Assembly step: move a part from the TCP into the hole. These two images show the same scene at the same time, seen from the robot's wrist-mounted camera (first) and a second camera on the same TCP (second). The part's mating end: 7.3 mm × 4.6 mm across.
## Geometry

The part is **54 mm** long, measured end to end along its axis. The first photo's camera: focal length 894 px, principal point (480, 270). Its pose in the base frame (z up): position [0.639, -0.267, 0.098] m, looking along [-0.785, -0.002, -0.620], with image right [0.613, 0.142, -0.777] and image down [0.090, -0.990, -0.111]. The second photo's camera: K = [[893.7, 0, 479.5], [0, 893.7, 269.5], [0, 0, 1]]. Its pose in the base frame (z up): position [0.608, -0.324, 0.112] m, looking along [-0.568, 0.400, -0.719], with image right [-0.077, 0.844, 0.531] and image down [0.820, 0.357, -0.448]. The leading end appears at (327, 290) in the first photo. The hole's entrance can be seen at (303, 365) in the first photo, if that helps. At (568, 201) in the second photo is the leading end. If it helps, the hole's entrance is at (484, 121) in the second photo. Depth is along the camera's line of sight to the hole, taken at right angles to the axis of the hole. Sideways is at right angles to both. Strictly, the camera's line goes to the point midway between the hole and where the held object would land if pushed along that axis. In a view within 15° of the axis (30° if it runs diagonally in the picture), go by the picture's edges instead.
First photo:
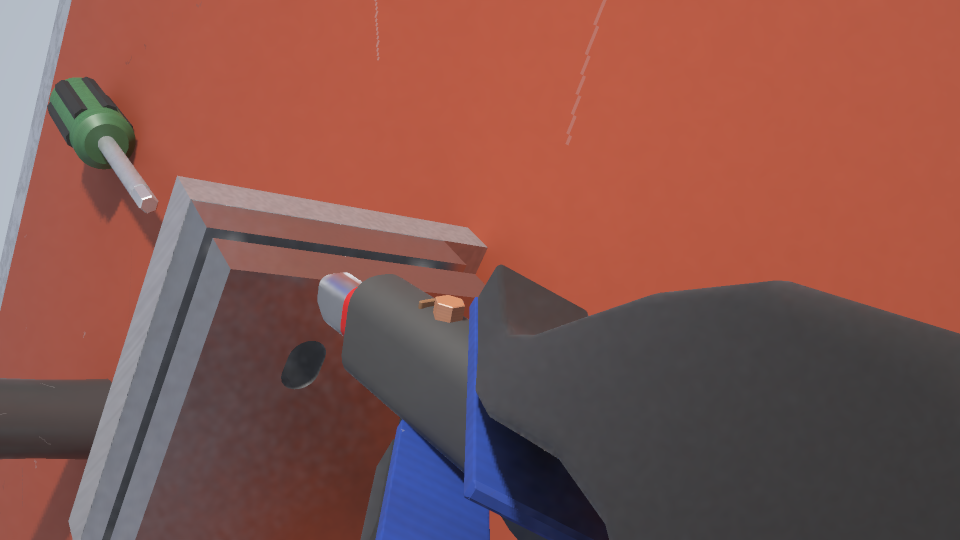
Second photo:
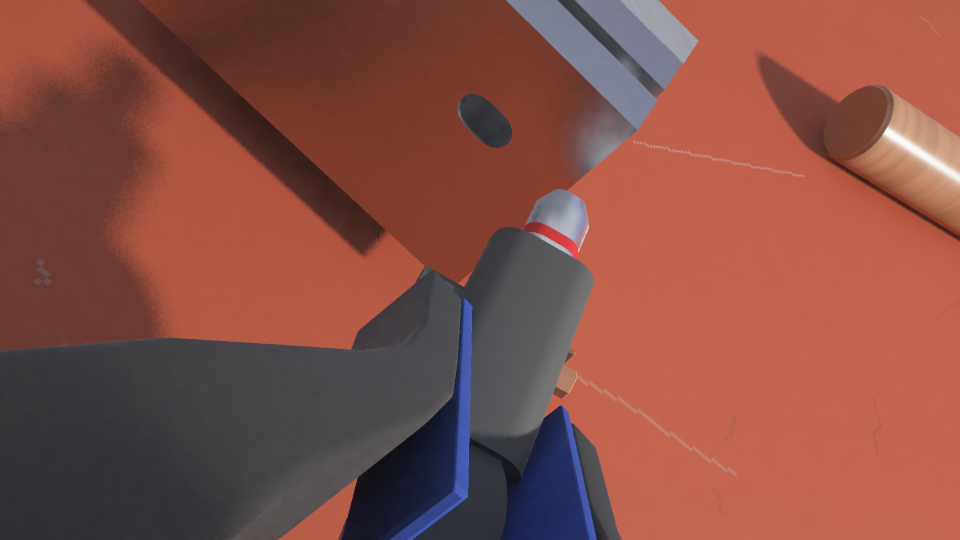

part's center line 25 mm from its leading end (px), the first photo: (447, 379)
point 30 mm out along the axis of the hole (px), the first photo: (394, 518)
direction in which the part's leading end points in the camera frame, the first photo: [-0.64, -0.37, 0.67]
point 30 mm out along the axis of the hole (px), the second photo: (361, 254)
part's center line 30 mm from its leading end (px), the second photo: (479, 397)
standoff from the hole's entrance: 4 mm
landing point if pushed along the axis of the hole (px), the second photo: (579, 185)
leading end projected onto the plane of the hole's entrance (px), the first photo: (317, 275)
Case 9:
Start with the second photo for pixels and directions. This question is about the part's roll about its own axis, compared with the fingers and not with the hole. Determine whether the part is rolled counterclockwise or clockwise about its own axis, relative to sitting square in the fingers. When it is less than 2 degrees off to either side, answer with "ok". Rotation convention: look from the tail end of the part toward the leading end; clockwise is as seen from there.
counterclockwise
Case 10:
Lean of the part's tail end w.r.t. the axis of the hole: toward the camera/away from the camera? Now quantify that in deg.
away, 8 degrees
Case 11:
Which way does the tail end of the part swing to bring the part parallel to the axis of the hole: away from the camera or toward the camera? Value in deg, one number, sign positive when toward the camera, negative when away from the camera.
+8
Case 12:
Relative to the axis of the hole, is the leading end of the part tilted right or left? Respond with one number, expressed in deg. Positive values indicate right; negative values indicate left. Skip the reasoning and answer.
-9
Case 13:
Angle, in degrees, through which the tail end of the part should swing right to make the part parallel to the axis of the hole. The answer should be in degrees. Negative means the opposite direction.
-9
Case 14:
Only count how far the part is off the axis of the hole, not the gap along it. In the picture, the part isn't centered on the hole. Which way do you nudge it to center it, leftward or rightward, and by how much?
Leftward, 15 mm
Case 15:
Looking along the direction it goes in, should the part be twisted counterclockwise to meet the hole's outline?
No.
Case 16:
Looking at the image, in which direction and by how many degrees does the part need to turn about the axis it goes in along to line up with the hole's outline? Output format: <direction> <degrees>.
clockwise 10
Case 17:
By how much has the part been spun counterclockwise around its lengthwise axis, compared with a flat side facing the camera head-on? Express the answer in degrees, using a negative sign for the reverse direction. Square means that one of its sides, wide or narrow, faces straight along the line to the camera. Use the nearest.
-9
